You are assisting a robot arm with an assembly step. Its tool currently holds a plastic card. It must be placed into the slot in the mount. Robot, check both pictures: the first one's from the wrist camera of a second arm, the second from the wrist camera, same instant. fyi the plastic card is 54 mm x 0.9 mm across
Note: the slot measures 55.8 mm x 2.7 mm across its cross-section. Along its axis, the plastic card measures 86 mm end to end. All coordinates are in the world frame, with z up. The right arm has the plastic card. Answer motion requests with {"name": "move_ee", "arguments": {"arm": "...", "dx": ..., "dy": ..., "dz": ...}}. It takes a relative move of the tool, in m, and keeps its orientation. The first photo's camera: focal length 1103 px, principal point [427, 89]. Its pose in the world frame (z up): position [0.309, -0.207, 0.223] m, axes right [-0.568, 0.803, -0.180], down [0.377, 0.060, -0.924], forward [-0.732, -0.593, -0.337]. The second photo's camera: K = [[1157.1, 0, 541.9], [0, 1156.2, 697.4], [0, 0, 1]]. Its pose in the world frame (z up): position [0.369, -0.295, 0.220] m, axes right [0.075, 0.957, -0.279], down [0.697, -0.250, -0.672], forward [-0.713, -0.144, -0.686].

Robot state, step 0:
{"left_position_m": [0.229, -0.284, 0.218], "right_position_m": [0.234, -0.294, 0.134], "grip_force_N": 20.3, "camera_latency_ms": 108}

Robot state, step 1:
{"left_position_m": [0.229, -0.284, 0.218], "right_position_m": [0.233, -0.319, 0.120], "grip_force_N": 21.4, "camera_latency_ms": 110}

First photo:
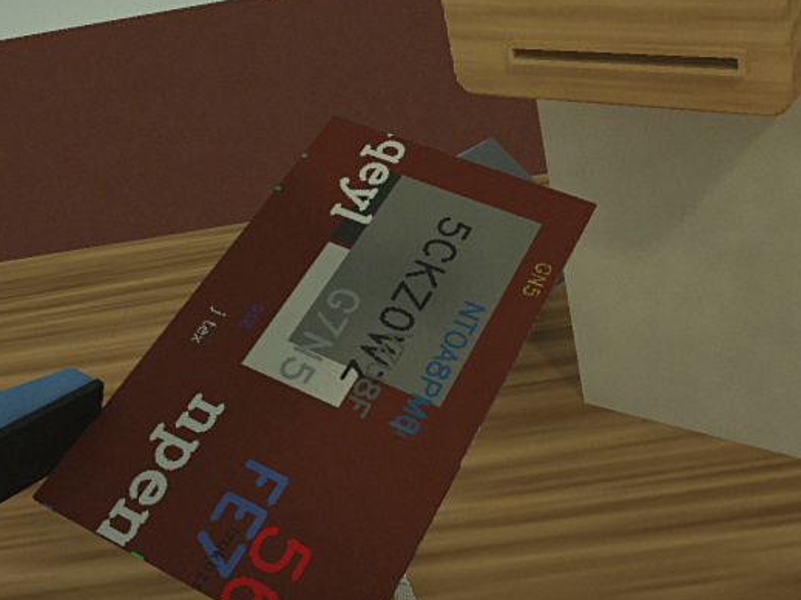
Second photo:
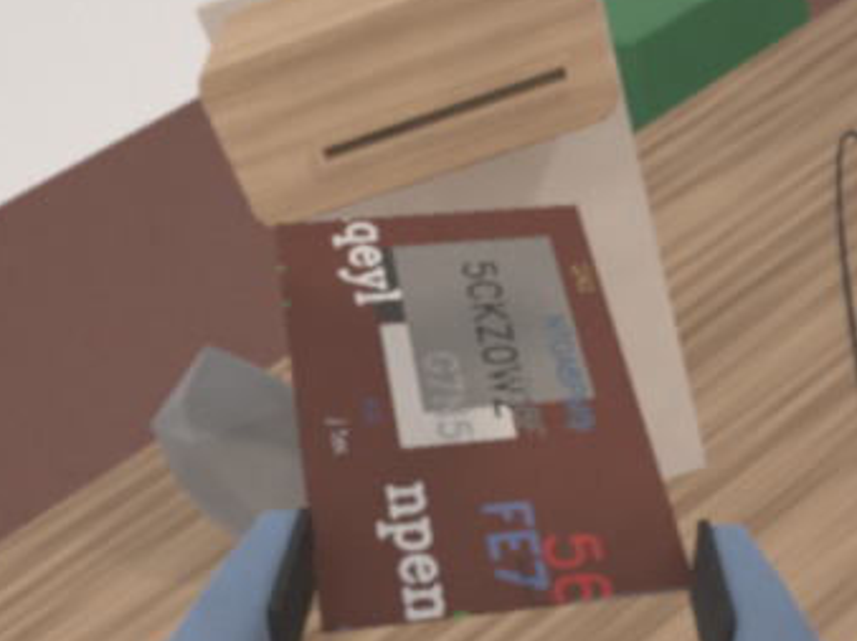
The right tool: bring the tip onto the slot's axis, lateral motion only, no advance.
{"name": "move_ee", "arguments": {"arm": "right", "dx": 0.000, "dy": 0.002, "dz": -0.003}}
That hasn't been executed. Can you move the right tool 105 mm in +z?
{"name": "move_ee", "arguments": {"arm": "right", "dx": 0.000, "dy": 0.000, "dz": 0.105}}
